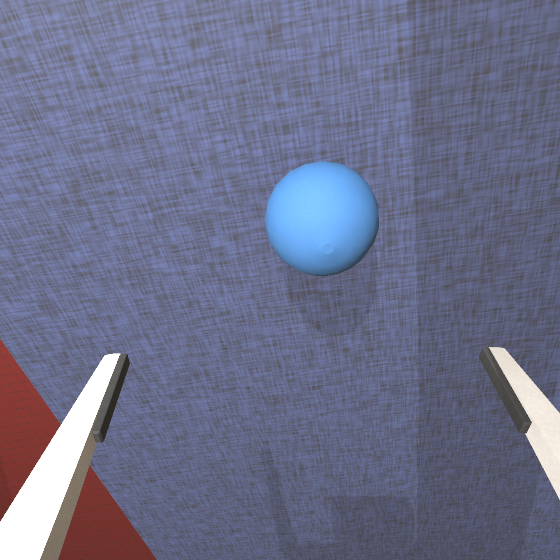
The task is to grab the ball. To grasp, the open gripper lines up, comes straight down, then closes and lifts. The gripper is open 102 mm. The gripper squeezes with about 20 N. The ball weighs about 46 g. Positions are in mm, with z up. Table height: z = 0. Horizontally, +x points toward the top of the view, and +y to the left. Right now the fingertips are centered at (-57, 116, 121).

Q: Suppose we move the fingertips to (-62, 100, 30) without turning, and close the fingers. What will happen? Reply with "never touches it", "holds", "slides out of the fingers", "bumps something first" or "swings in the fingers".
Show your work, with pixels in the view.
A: Open fingertips: (213, 224) and (435, 222)
Their height above the table: 30 mm
Way in: clear.
The fingers overlap it by 22 mm from their tips.
Width at the pads: 51 mm
Once gripped, the pads press on it about 10° from head-on.
Weight: about 46 g
Center of mass: (321, 219), 1 mm horizontally from the middle of where it's gripped
The pads can hold that.
Answer: holds

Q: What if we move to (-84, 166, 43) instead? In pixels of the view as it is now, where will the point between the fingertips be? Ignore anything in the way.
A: (184, 281)

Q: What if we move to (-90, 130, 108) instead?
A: (259, 398)

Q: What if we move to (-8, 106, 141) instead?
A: (371, 247)

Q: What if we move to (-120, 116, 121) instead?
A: (300, 478)

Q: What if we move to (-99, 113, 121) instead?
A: (310, 445)

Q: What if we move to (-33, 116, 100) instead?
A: (303, 248)

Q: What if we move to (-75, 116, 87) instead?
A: (297, 327)

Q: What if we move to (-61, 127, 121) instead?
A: (268, 365)
